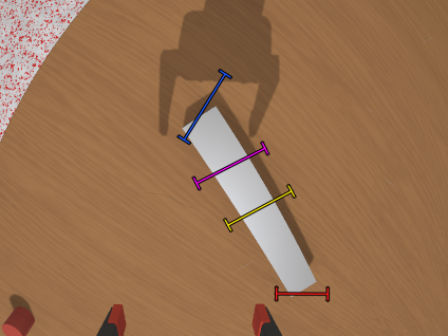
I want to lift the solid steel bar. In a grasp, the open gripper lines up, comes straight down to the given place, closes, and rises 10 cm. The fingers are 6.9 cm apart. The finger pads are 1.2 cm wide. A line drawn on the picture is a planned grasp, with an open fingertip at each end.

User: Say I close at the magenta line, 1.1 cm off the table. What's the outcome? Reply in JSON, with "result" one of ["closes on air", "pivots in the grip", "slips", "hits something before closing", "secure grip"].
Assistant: {"result": "pivots in the grip"}
